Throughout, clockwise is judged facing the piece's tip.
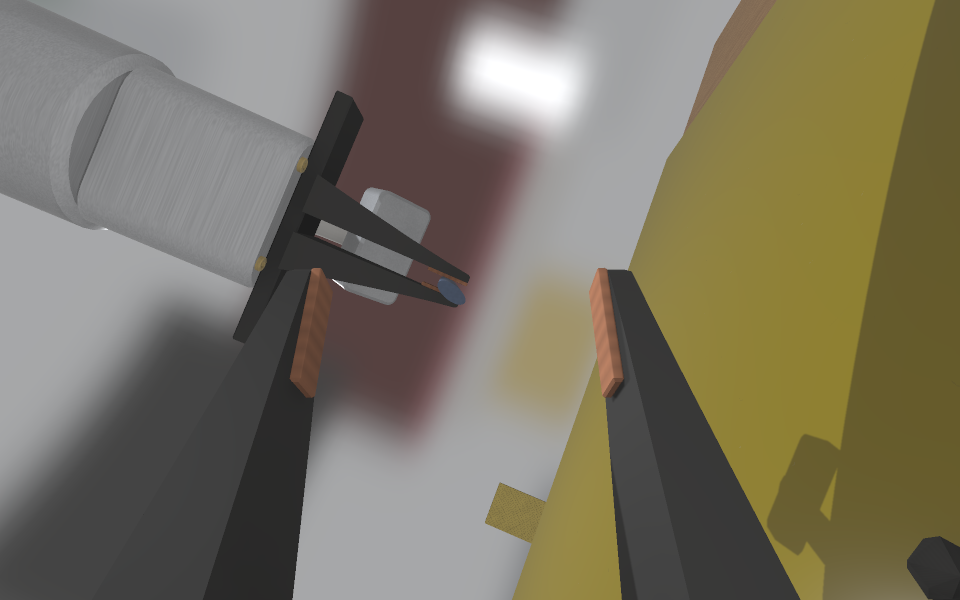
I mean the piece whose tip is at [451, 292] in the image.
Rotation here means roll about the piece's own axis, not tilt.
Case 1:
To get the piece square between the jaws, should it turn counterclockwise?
Yes

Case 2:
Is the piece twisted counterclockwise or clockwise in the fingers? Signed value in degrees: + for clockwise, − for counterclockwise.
15.3
